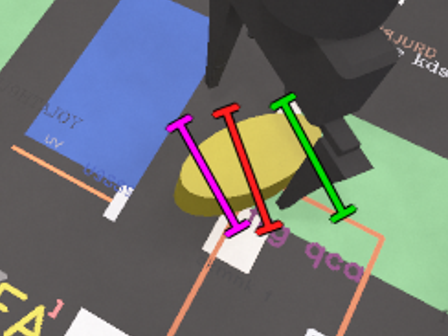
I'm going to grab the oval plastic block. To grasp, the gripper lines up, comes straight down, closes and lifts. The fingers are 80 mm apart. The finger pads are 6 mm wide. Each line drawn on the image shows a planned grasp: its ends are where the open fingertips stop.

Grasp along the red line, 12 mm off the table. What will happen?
It's held firmly, and lifts cleanly.
